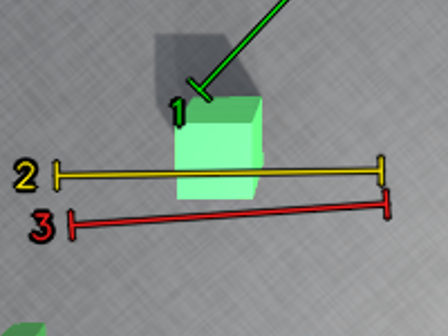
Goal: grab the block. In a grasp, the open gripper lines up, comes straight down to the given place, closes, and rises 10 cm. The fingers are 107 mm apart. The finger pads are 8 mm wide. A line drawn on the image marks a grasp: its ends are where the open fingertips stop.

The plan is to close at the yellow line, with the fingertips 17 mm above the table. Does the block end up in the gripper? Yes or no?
Yes
